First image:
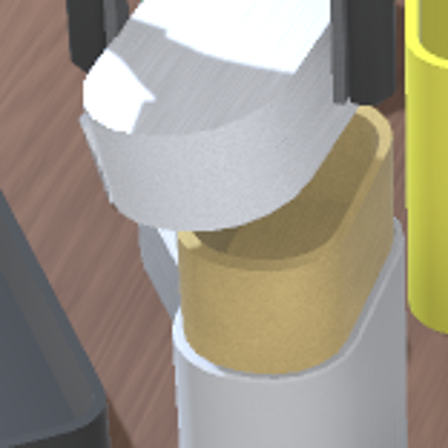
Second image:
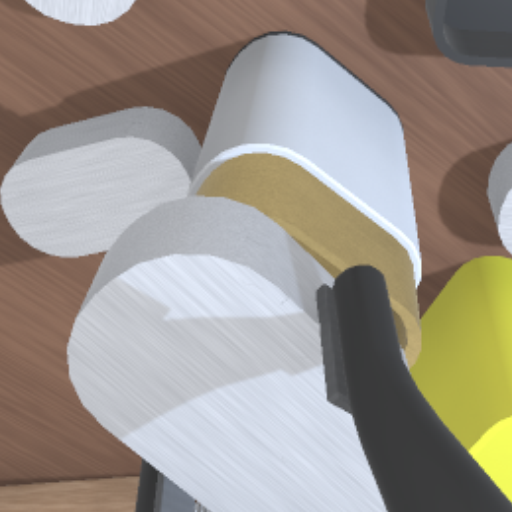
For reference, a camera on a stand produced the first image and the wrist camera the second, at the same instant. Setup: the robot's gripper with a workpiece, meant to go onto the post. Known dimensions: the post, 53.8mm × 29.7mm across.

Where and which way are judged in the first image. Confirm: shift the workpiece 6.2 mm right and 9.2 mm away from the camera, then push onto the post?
Not yet. Tilt the workpiece's tail end 9° right, pivoting on its leading end. Roll it 7° counterclockwise, as seen from its tail end. Then make that move, and slide it straight on.

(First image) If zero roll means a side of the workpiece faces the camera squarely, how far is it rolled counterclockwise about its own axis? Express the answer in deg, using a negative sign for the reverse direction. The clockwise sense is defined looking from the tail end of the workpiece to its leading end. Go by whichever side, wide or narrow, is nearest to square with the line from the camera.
-33

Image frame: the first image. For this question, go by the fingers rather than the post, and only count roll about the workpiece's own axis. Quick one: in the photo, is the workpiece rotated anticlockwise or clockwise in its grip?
It's rotated clockwise in its grip.

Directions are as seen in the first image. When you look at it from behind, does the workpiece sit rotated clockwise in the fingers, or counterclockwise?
clockwise
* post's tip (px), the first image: [285, 179]
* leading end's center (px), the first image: [246, 124]
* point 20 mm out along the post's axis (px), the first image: [281, 85]
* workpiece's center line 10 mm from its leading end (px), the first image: [234, 76]
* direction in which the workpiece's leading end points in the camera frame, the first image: [0.27, 0.77, 0.58]
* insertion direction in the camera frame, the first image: [0.11, 0.79, 0.61]
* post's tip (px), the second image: [299, 310]
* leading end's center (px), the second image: [257, 340]
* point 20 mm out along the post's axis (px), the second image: [294, 385]
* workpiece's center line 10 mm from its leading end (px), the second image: [255, 375]
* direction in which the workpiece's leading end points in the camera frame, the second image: [0.03, -0.40, 0.92]
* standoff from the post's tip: 18.6 mm
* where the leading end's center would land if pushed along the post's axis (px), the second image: [266, 273]
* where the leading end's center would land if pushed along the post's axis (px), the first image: [251, 211]

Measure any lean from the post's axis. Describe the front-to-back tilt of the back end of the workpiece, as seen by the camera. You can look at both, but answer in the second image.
Leaning toward the camera

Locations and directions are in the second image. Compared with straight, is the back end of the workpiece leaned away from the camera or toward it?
Toward the camera
